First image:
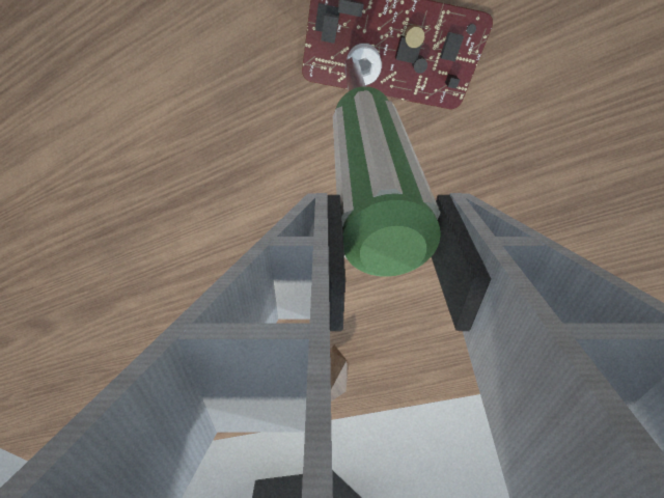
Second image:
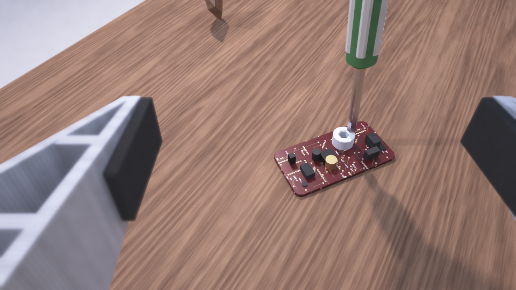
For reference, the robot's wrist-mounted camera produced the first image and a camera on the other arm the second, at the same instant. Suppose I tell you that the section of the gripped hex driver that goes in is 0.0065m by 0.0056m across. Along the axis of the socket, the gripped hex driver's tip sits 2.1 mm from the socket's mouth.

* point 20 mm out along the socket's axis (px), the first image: (365, 79)
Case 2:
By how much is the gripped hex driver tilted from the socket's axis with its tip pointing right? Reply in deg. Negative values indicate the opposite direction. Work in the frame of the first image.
-3
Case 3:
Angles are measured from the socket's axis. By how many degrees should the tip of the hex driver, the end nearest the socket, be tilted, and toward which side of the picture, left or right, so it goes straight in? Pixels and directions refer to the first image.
3° to the right
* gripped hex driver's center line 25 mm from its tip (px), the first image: (355, 82)
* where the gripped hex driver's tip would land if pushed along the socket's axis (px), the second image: (351, 131)
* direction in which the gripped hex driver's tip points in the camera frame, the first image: [0.00, -0.64, 0.77]
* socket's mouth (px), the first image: (363, 66)
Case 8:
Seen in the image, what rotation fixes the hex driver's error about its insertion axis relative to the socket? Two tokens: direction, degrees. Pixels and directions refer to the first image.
clockwise 10
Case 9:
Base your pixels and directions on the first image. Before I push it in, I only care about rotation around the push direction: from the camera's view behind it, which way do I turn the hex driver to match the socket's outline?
Clockwise
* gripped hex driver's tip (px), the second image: (351, 129)
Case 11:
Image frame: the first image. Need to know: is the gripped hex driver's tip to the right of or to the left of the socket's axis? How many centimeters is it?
left, 0.5 cm
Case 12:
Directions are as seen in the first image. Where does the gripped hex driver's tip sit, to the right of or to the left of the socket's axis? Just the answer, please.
left
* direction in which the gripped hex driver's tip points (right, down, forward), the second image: [0.12, 0.64, 0.76]
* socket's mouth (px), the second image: (344, 134)
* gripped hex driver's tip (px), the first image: (351, 64)
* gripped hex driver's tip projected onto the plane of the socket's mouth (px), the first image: (351, 63)
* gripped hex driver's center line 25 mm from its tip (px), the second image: (355, 103)
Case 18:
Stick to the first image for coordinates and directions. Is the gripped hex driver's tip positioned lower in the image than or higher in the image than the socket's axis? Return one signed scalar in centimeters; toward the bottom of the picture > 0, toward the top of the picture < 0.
-0.1
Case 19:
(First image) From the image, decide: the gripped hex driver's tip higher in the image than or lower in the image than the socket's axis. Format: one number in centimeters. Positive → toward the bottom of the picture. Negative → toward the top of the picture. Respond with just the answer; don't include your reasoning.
-0.1
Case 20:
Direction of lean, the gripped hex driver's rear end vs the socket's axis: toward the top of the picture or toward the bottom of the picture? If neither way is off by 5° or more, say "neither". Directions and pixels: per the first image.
neither
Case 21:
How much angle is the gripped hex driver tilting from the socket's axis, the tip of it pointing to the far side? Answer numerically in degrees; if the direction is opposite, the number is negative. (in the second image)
2
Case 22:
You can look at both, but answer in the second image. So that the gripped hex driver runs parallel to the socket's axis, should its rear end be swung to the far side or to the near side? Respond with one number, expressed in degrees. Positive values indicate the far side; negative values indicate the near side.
2
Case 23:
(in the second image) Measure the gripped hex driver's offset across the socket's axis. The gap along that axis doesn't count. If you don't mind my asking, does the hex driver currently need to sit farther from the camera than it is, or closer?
closer
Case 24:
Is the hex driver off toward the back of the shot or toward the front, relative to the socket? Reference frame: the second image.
Toward the back
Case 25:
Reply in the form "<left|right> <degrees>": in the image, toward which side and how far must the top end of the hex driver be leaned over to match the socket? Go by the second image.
right 3
